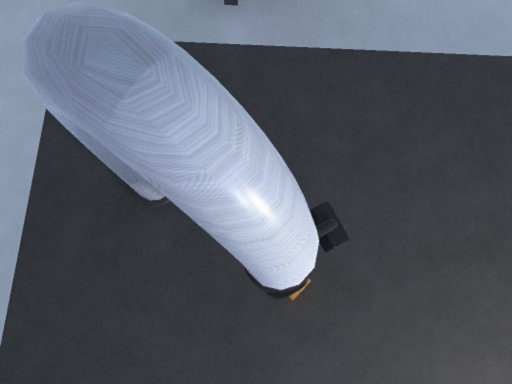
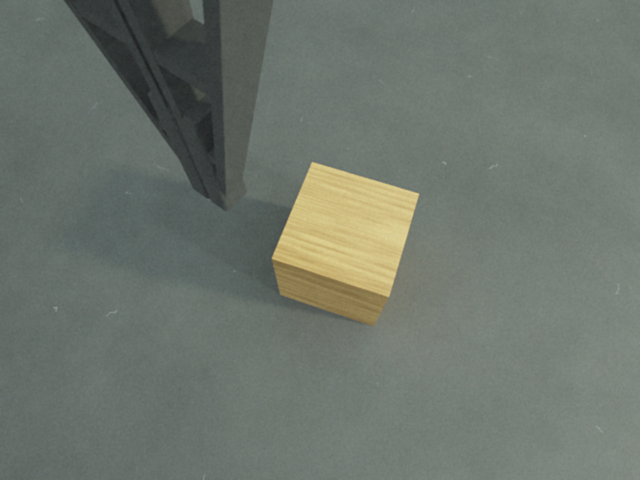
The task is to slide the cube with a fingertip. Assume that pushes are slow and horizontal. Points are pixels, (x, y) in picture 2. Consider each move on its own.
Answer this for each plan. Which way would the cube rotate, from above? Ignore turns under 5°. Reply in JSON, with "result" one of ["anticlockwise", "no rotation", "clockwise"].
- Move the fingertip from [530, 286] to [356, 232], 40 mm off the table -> {"result": "no rotation"}
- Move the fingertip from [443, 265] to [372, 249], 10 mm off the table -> {"result": "anticlockwise"}
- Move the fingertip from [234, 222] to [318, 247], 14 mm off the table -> {"result": "no rotation"}
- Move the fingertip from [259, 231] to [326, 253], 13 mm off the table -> {"result": "no rotation"}
